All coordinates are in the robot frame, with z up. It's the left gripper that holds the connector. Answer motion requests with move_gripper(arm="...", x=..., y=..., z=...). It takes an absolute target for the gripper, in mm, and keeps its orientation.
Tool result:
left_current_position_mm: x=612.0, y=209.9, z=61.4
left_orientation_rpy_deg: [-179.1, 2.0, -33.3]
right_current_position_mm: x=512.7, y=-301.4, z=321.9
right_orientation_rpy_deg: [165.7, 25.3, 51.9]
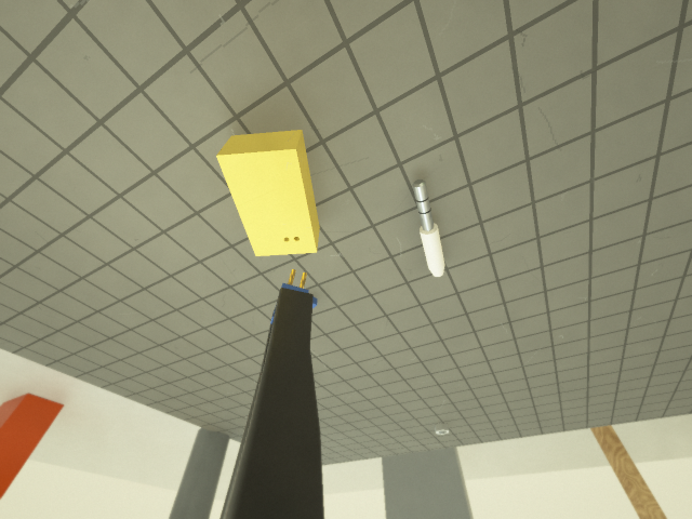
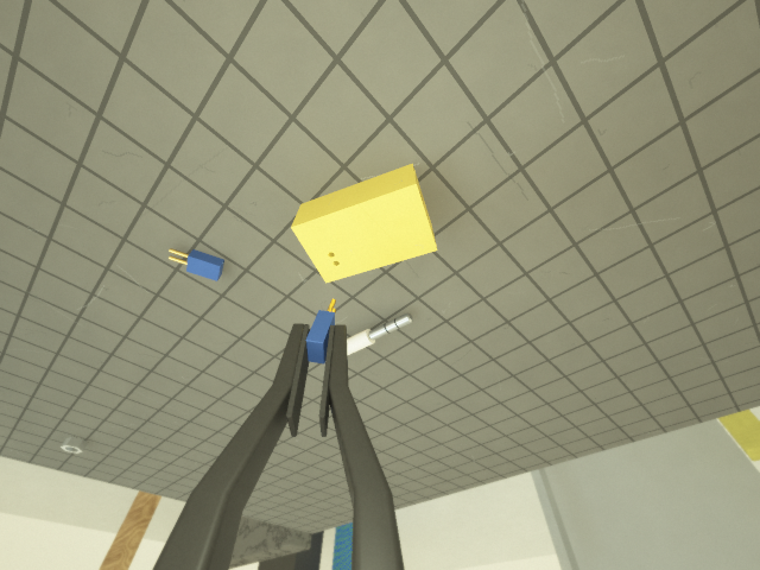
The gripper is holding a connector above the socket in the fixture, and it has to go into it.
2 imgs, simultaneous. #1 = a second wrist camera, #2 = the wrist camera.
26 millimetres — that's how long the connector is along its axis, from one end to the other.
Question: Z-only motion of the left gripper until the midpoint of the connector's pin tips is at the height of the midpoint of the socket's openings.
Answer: move_gripper(arm="left", x=612.0, y=209.9, z=38.1)
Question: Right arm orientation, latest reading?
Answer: [165.7, 25.3, 51.9]
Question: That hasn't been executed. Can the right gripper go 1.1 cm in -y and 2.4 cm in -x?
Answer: move_gripper(arm="right", x=488.7, y=-312.4, z=321.9)
